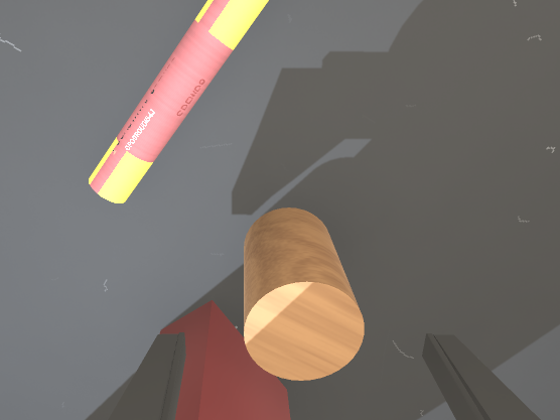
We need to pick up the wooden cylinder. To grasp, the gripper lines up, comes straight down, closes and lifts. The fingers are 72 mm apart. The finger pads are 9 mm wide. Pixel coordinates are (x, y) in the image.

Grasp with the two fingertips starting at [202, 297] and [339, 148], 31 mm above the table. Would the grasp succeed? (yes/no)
no
